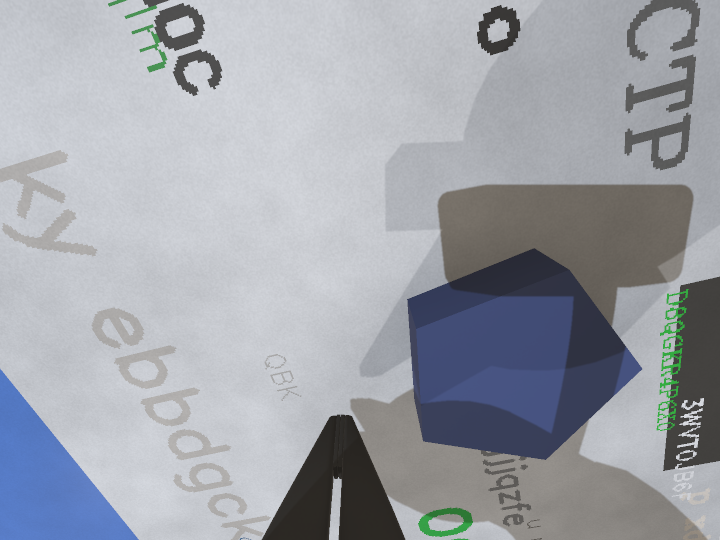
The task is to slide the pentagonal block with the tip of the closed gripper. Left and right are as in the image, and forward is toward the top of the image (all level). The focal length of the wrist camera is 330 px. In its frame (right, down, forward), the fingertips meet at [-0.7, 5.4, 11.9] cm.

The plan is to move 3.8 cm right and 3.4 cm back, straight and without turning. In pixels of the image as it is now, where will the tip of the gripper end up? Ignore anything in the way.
[438, 485]

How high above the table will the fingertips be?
1.2 cm

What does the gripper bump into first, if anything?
Nothing
